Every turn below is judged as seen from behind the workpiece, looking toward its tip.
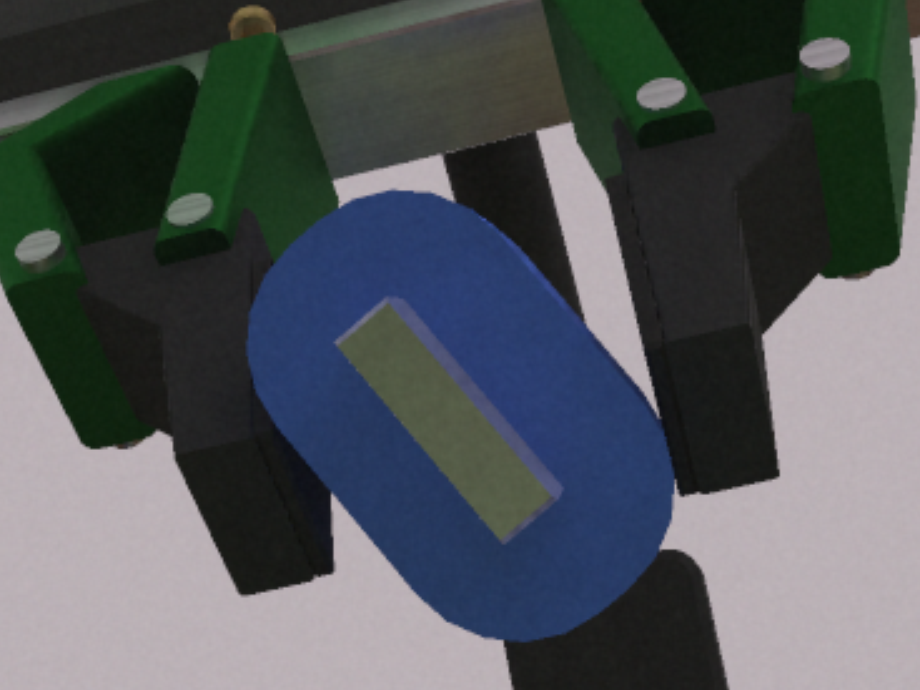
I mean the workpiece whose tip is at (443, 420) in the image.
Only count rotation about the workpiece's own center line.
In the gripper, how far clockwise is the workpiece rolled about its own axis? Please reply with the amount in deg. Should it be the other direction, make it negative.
+27
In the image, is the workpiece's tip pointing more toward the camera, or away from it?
toward
